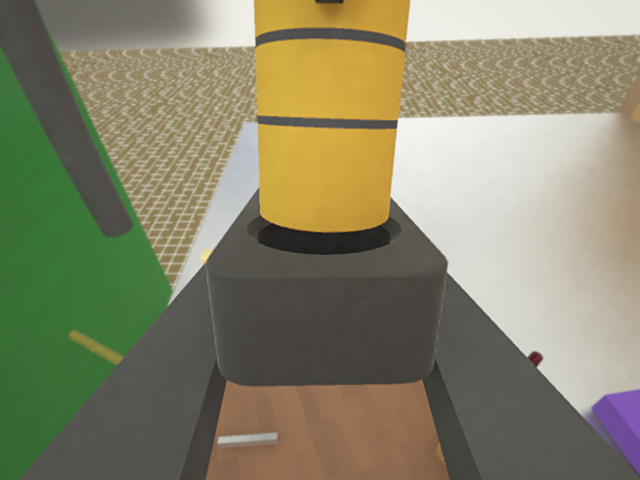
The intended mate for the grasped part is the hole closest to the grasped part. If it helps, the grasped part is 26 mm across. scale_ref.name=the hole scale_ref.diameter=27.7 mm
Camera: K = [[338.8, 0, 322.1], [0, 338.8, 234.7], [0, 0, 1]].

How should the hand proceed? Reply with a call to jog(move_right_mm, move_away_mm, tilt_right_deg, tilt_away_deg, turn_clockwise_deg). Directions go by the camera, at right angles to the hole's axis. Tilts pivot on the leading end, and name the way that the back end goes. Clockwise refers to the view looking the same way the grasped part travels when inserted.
jog(0.0, 0.0, -2, 0, 0)
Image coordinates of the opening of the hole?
(324, 224)
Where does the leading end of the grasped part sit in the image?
(324, 212)
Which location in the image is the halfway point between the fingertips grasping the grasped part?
(325, 26)
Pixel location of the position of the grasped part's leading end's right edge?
(387, 214)
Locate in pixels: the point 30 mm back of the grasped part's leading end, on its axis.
(330, 48)
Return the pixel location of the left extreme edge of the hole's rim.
(258, 224)
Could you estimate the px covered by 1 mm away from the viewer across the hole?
1.5
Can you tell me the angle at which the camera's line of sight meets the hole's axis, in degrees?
72°
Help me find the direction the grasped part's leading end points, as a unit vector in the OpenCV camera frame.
[-0.03, 0.94, 0.34]
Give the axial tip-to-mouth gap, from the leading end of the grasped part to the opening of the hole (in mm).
2.6 mm
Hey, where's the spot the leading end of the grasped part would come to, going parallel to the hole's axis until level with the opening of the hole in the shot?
(324, 224)
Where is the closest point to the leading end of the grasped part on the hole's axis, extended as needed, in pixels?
(324, 212)
